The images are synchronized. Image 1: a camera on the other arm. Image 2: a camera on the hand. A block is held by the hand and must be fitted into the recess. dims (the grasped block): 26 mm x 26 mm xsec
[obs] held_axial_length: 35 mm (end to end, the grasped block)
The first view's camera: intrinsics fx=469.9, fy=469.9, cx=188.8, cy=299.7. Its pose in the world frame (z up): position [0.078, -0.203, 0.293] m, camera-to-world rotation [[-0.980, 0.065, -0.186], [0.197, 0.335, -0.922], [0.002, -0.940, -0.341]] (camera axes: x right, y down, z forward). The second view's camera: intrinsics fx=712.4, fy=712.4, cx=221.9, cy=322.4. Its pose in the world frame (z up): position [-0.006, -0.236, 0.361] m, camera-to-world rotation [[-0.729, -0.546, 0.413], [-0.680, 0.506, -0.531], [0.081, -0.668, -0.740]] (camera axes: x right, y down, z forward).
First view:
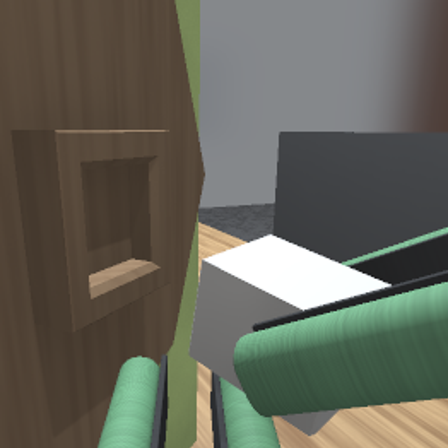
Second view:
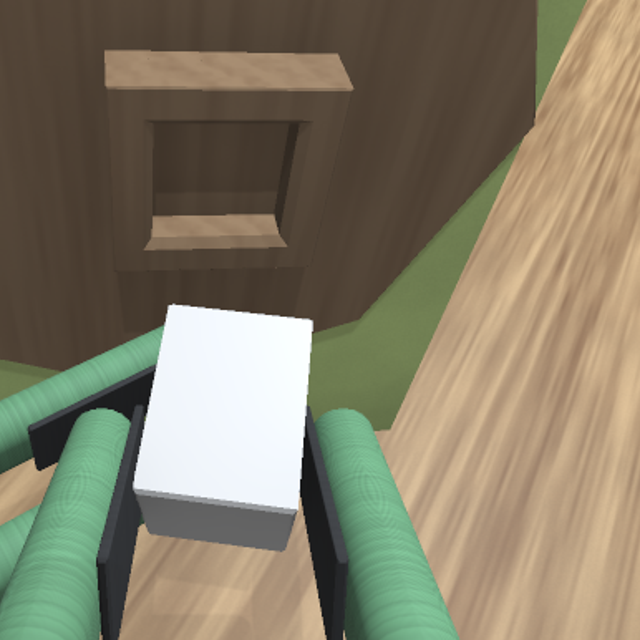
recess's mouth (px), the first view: (126,222)
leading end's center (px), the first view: (228,292)
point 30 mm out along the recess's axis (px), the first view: (230,234)
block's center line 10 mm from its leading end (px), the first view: (260,310)
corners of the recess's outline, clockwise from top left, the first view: (86,170), (154,163), (156,262), (95,289)
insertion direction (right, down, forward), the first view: [-0.88, -0.17, 0.45]
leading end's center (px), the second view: (239,344)
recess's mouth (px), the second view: (222,189)
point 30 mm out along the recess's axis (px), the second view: (242,293)
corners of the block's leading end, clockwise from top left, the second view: (173,304), (308,319), (296,380), (180,366)
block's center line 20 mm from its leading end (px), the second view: (226,440)
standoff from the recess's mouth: 29.5 mm
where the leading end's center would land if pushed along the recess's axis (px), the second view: (221,243)
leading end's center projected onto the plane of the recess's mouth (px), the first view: (130,276)
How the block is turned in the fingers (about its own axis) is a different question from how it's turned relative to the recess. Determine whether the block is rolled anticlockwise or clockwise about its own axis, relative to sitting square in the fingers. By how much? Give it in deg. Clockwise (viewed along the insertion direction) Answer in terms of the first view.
0°
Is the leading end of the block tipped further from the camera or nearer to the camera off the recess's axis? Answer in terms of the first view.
further
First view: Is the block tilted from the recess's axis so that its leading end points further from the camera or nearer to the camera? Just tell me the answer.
further
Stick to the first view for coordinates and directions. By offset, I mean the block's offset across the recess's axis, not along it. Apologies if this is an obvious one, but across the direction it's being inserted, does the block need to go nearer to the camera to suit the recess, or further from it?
nearer
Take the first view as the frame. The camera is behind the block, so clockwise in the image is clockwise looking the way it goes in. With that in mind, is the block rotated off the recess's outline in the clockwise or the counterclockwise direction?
It's rotated off in the counterclockwise direction.
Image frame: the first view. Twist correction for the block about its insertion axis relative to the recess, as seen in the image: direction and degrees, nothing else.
clockwise 5°
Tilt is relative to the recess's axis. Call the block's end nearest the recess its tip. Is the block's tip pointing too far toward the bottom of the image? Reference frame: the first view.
No
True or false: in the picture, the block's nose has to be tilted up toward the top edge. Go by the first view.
False
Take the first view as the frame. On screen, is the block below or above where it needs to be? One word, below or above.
below
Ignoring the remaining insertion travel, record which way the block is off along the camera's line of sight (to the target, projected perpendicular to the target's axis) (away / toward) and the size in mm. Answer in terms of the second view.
Away, 14.8 mm
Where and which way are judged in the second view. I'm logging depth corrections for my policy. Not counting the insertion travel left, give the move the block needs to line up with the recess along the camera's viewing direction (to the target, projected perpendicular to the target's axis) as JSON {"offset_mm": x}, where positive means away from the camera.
{"offset_mm": -14.8}
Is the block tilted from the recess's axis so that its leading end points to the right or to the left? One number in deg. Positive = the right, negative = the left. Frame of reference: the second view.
16
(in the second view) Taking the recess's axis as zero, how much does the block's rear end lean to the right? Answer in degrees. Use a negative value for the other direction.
-16
